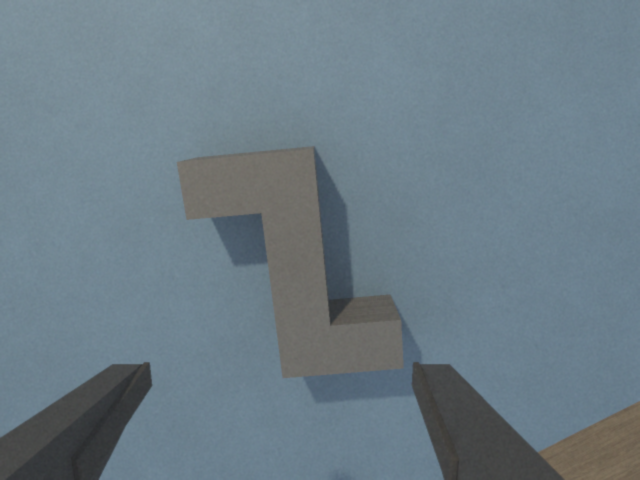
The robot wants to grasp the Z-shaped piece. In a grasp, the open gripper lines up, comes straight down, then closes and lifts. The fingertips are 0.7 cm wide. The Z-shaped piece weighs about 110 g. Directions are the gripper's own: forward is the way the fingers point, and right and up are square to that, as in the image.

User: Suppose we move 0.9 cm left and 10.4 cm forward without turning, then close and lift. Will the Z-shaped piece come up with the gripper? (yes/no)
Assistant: yes
